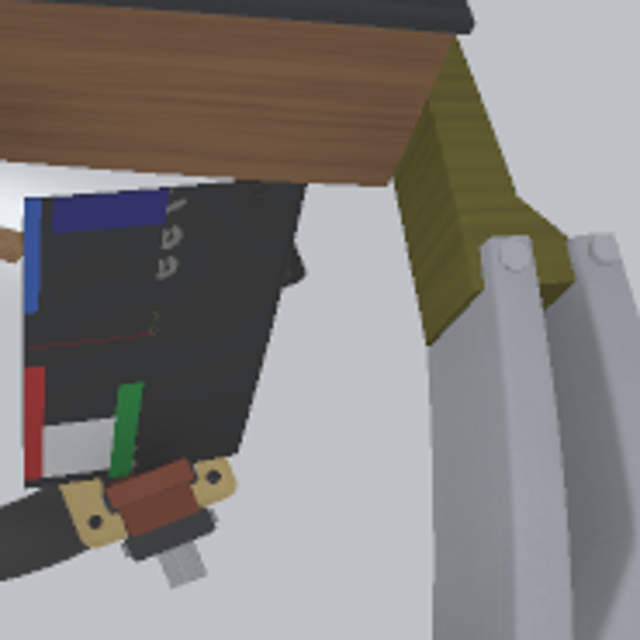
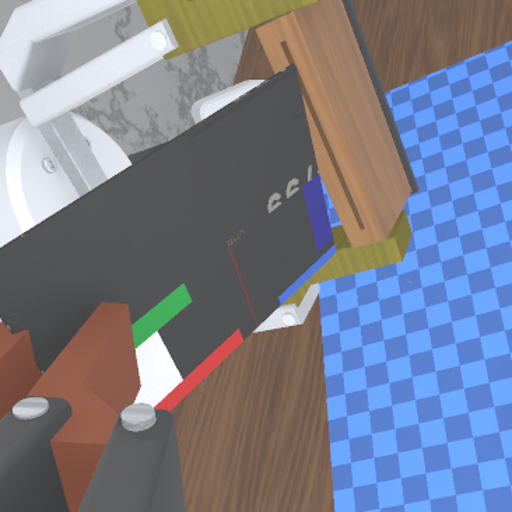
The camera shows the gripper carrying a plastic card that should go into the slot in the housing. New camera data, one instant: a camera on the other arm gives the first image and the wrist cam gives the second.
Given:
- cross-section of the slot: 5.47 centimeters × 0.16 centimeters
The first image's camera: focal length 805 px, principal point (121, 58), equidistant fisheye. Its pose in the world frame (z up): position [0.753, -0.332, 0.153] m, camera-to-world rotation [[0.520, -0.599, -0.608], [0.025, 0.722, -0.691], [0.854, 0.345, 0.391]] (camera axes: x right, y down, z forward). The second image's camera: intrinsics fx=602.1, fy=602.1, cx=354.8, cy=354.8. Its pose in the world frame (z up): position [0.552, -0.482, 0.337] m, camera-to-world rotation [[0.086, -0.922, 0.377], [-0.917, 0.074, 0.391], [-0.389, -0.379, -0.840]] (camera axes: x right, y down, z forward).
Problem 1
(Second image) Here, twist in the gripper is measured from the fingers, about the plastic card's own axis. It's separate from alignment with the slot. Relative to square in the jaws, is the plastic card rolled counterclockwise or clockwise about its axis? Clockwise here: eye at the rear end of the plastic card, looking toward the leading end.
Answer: Counterclockwise

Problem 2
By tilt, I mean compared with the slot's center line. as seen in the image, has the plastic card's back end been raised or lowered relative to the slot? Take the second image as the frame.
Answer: it's been lowered.

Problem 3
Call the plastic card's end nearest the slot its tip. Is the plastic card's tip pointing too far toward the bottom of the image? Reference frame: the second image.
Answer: No

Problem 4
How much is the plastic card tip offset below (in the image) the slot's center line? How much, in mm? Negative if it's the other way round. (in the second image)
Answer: +2.4

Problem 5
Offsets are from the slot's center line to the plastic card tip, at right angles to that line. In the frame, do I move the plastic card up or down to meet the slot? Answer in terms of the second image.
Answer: up

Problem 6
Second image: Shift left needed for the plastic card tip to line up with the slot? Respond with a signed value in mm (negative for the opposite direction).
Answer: +1.5

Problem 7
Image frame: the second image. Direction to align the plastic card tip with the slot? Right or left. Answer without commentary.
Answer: Left

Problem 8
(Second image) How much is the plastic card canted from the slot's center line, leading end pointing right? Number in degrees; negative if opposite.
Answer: +18

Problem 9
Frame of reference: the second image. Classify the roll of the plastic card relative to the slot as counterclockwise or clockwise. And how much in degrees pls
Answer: 17° clockwise

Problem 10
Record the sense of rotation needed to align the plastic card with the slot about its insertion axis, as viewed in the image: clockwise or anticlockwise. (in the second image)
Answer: anticlockwise

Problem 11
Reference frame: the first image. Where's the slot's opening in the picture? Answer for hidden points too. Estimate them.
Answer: (196, 148)

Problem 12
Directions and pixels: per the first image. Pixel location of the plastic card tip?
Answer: (174, 187)

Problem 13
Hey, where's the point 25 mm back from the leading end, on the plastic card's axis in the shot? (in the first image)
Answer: (160, 291)

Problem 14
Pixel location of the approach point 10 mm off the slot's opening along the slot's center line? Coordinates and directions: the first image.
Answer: (190, 183)

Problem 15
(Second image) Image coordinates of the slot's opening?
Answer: (326, 143)

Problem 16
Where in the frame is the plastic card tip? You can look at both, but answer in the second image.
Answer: (317, 168)

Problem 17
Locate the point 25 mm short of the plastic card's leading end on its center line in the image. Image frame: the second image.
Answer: (256, 217)

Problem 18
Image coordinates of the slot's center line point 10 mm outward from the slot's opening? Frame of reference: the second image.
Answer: (314, 156)

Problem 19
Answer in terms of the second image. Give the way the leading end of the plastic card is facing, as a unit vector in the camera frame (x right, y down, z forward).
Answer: [0.56, -0.64, 0.52]

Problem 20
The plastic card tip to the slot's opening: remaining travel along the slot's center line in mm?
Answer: 11.9 mm

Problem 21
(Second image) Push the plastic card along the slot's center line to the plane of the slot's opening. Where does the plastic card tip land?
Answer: (331, 152)

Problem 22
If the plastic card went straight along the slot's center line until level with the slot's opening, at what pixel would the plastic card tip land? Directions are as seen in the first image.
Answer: (180, 145)

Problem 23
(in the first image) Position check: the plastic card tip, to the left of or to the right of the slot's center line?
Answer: Left

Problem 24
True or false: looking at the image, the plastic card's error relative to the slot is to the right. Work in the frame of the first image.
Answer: False
